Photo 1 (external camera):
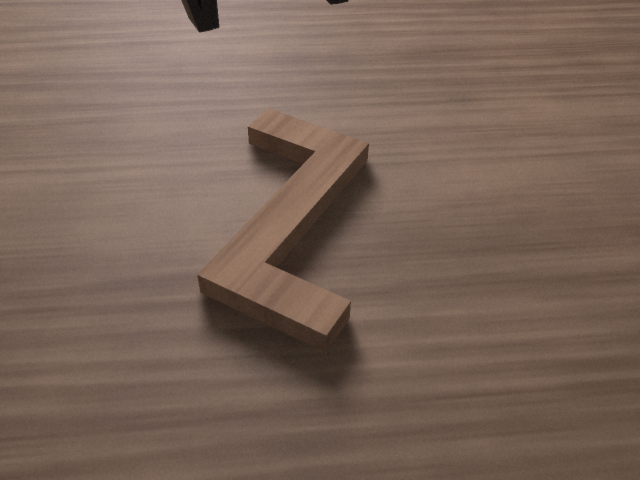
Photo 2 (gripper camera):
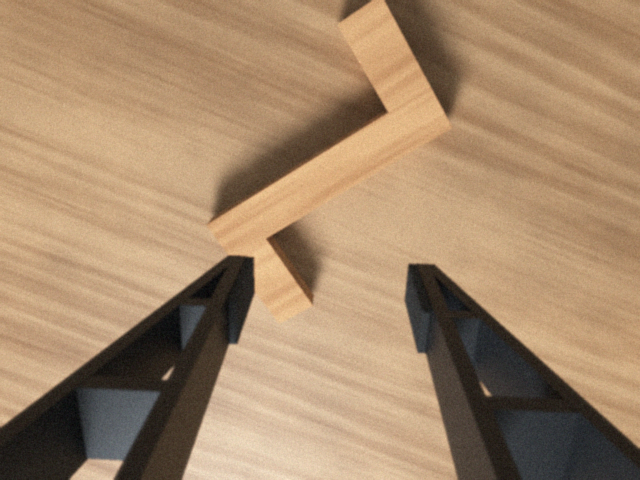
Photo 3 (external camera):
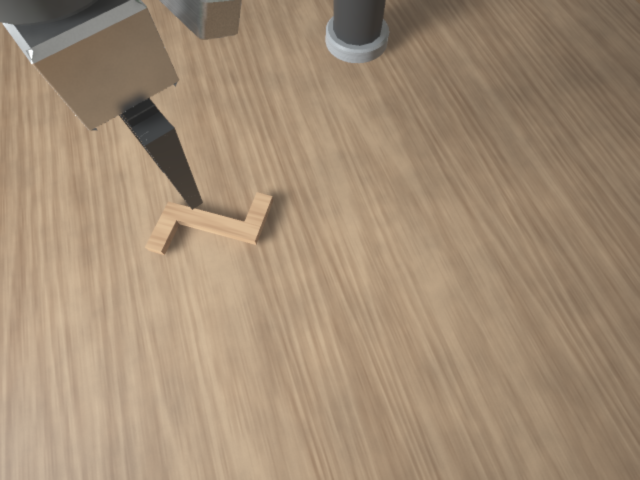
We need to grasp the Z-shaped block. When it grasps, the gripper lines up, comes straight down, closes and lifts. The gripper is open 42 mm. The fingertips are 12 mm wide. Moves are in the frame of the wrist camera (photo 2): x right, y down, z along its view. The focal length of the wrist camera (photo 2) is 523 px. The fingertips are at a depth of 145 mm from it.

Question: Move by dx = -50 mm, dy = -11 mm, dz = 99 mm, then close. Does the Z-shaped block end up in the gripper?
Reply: No.

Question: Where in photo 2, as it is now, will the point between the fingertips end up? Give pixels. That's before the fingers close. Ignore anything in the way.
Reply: [220, 238]

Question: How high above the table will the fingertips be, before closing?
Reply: 3 mm

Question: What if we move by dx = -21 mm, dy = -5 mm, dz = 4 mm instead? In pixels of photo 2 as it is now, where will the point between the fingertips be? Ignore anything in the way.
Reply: [257, 260]

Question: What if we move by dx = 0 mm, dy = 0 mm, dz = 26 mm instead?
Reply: [328, 272]

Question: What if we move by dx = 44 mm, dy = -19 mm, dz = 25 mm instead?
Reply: [463, 212]
